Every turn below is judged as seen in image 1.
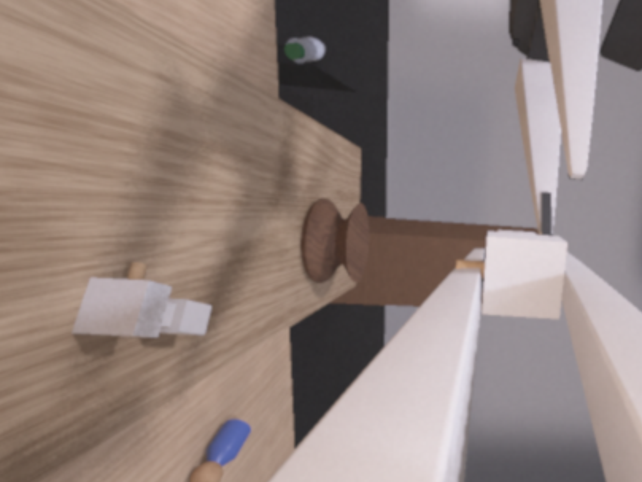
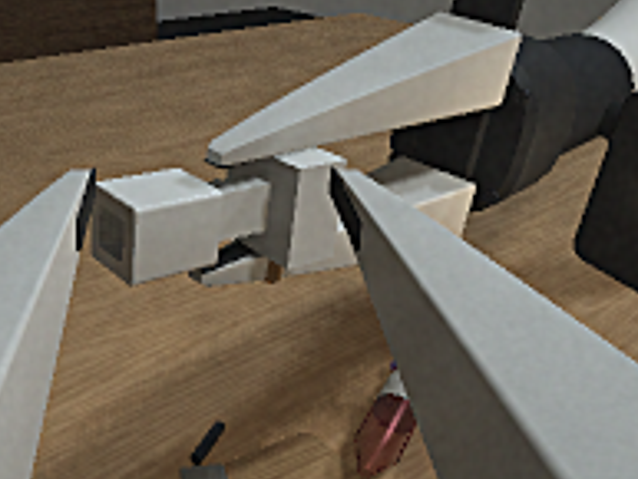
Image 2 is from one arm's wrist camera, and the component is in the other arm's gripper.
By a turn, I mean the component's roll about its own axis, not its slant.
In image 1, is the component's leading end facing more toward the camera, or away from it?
Away

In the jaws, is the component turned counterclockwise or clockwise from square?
Clockwise
